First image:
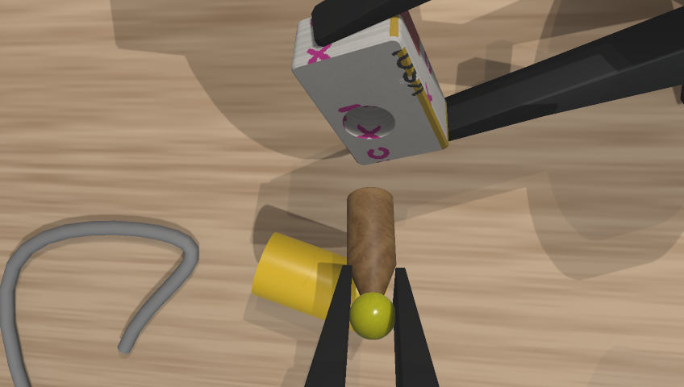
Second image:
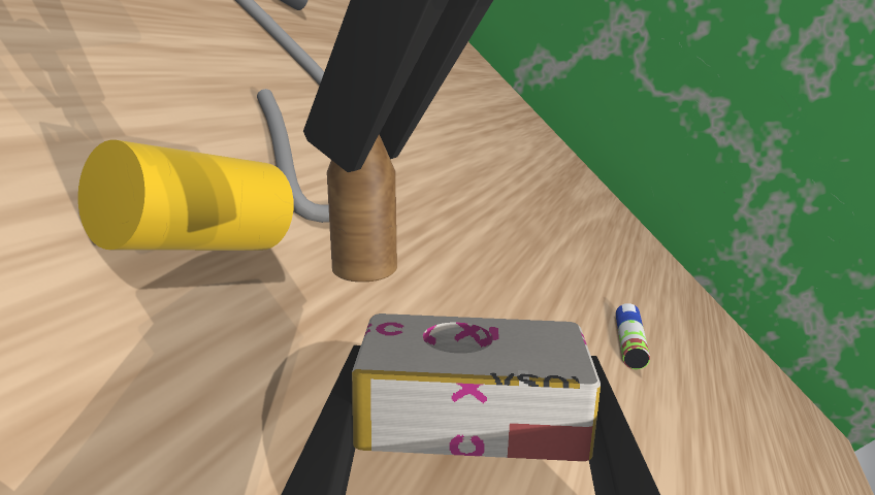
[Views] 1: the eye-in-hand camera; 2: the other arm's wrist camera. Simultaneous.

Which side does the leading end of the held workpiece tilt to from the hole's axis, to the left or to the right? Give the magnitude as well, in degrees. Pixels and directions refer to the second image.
1° right
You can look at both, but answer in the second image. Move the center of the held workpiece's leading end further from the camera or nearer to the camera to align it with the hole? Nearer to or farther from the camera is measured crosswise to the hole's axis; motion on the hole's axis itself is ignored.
Nearer
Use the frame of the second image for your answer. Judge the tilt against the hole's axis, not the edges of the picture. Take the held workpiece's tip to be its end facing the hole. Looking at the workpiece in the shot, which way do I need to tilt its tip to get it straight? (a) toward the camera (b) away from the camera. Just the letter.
a
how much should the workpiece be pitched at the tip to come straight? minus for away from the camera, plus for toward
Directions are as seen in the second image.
+3°
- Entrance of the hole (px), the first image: [368, 123]
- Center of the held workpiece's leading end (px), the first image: [370, 198]
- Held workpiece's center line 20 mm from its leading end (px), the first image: [371, 260]
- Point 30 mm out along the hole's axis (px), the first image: [364, 219]
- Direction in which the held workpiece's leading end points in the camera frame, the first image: [0.01, -0.86, 0.52]
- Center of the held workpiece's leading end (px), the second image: [364, 269]
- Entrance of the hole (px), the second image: [457, 337]
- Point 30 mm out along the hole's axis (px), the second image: [463, 195]
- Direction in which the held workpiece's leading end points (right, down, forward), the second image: [0.00, 0.93, 0.36]
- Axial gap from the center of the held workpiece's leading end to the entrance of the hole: 11.2 mm
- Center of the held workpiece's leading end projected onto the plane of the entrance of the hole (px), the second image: [365, 318]
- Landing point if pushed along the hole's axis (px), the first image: [371, 166]
